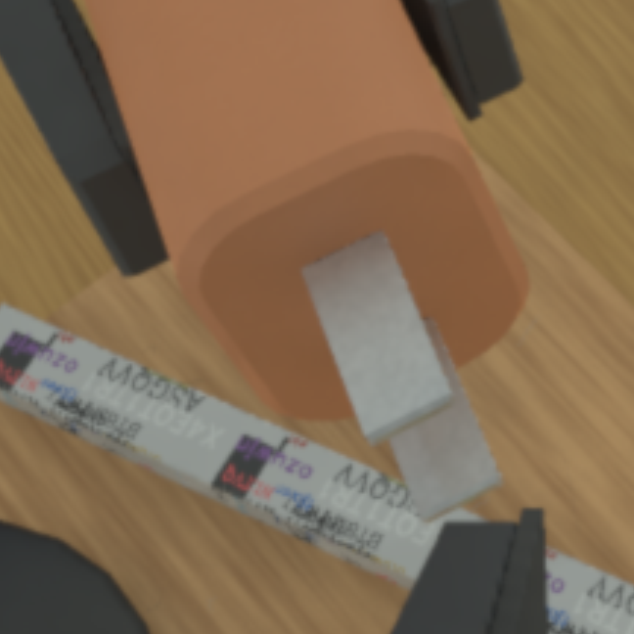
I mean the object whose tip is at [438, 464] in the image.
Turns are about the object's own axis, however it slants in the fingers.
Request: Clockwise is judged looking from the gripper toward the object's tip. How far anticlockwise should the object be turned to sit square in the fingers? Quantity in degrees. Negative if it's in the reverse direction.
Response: 4
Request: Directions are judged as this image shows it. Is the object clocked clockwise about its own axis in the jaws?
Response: No
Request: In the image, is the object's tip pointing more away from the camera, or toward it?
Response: Toward
